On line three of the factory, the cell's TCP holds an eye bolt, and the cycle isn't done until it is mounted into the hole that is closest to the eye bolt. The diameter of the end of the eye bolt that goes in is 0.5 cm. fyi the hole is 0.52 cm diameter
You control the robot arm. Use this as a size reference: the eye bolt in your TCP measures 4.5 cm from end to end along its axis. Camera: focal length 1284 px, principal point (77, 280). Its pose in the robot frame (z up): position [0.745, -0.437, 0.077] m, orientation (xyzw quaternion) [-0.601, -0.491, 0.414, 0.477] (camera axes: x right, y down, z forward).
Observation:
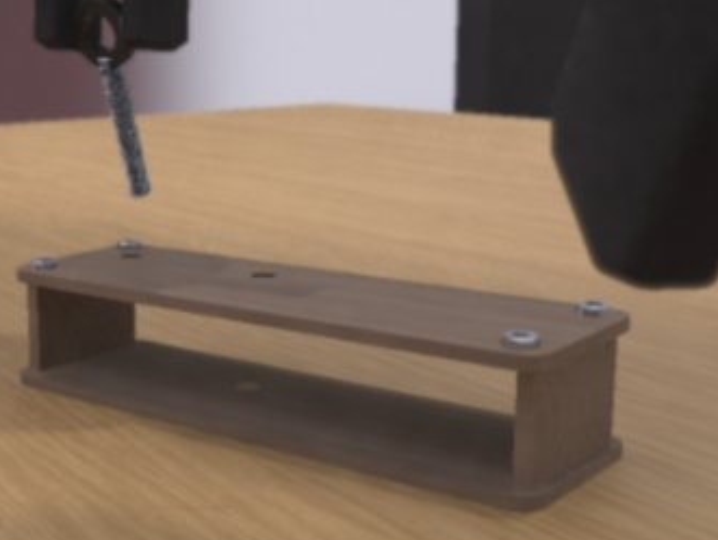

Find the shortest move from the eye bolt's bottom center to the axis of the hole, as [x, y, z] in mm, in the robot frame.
[4.2, -3.3, 0.0]
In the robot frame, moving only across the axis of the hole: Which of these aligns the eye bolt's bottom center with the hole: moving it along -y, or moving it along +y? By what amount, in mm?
3.3 mm -y
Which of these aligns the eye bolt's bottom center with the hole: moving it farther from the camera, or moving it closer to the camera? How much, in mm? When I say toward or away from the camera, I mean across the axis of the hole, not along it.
Unclear from this view: probably between 13.0 mm closer and 2.0 mm closer. I'd look again from closer, or from another side.
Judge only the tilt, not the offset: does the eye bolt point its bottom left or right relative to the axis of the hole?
right
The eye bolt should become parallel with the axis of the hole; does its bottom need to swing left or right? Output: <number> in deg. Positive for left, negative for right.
11
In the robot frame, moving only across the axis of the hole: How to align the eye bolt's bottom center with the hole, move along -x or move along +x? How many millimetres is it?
4.2 mm +x
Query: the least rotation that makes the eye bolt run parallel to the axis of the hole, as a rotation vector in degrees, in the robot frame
[-14, -12, 0]
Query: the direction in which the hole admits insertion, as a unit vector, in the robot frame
[0.00, 0.00, -1.00]
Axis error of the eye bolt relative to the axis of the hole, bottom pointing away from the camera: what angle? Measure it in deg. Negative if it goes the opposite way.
15
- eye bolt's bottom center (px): (141, 193)
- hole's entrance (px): (131, 256)
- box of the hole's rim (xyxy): [119, 253, 143, 258]
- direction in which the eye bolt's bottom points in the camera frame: [0.23, 0.87, 0.43]
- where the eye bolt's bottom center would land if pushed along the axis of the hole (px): (142, 251)
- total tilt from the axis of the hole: 19°
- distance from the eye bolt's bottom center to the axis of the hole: 5.4 mm
